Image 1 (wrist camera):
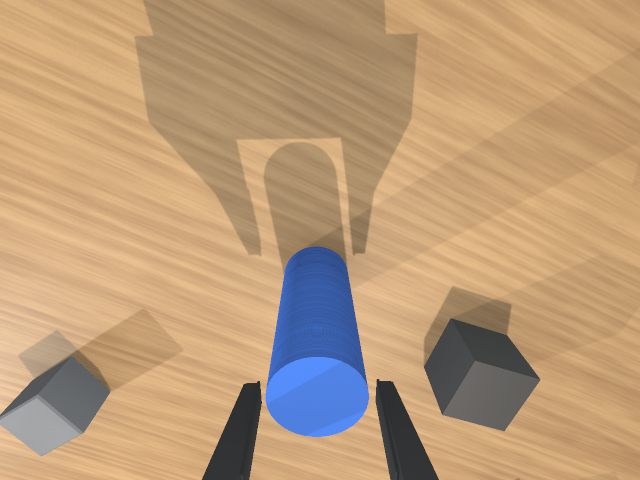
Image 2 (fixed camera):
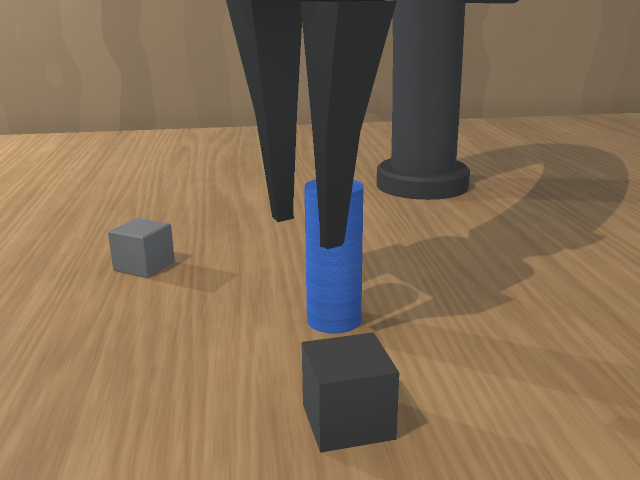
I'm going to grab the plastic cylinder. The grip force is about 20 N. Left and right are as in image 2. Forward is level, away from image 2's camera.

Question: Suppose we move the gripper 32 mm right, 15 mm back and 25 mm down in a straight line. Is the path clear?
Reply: No
